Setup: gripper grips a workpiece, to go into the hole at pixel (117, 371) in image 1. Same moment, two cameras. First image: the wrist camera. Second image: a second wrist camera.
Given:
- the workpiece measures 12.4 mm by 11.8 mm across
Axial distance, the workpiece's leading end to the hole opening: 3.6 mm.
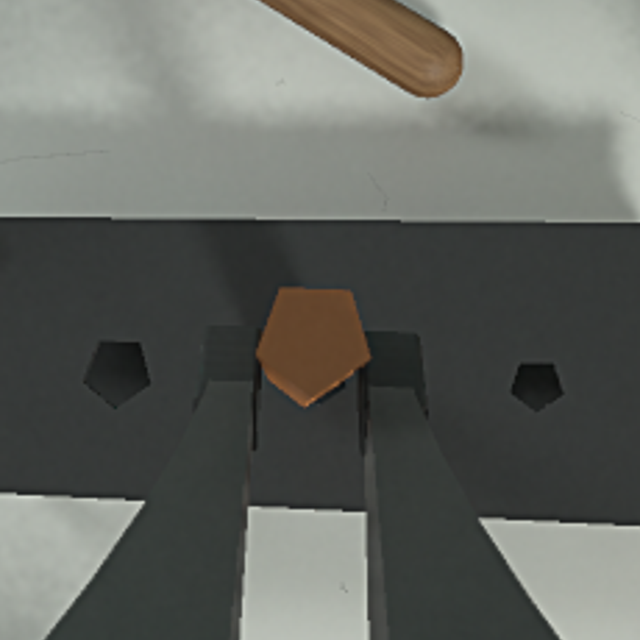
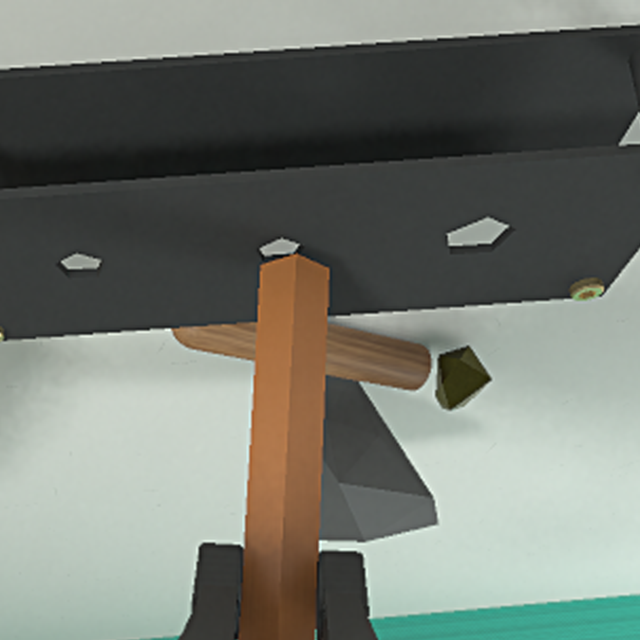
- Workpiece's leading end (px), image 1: [305, 368]
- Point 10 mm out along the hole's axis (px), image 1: [100, 368]
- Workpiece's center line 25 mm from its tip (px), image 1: [307, 361]
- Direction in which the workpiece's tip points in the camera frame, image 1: [0.03, 0.13, 0.99]
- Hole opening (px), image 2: [478, 237]
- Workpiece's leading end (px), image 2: [294, 272]
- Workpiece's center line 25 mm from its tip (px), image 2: [288, 400]
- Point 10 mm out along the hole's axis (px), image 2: [486, 287]
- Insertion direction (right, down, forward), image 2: [-0.08, -0.96, 0.27]
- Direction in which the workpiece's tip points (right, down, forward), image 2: [0.06, -0.96, 0.27]
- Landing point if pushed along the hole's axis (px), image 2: [292, 255]
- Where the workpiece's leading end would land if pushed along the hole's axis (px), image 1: [307, 369]
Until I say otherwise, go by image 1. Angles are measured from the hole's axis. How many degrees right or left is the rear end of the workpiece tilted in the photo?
8° right.
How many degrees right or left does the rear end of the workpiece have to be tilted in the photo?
8° left.
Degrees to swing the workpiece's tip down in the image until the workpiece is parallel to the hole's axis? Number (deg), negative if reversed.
1
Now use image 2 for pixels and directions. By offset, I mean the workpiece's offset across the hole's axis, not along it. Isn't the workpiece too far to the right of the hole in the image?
No
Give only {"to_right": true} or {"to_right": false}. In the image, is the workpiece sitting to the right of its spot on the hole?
{"to_right": false}
